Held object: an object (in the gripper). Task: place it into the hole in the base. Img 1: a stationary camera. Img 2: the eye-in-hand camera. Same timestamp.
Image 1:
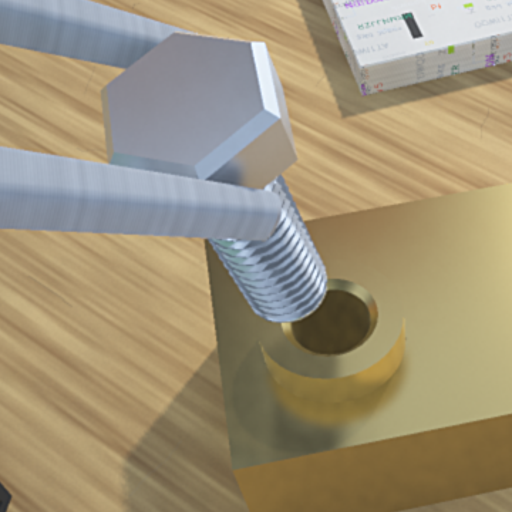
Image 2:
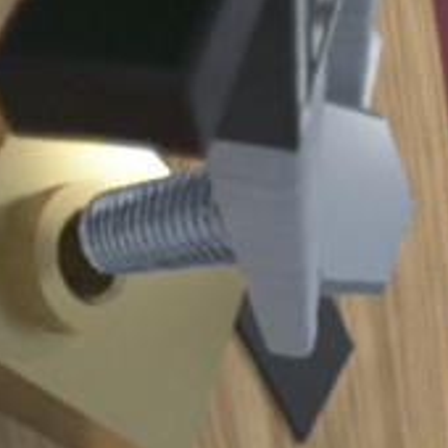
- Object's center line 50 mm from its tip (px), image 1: [218, 160]
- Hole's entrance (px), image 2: [94, 255]

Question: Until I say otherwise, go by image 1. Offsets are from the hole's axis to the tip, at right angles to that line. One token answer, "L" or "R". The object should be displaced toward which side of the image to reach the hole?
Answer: R
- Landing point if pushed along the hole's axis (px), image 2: [70, 239]
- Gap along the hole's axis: 15.2 mm
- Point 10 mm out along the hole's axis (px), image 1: [325, 292]
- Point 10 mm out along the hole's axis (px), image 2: [123, 251]

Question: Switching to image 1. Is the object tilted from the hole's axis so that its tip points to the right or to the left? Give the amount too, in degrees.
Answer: Right, 9°
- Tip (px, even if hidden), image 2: [114, 231]

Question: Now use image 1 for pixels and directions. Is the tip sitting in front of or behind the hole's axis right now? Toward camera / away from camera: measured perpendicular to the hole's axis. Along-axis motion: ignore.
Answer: In front

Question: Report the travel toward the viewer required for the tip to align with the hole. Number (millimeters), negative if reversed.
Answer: -0.8
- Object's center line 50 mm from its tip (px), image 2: [274, 206]

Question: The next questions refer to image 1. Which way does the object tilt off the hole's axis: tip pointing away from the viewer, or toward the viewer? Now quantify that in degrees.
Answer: Away, 7°

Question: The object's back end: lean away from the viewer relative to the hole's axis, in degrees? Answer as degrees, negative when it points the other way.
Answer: -7
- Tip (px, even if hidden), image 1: [288, 288]
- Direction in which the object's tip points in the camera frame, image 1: [0.15, 0.42, 0.90]
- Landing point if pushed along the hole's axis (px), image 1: [297, 325]
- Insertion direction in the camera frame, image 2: [-0.86, -0.01, 0.52]
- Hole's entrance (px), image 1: [329, 316]

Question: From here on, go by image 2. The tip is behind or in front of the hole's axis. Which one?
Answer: In front
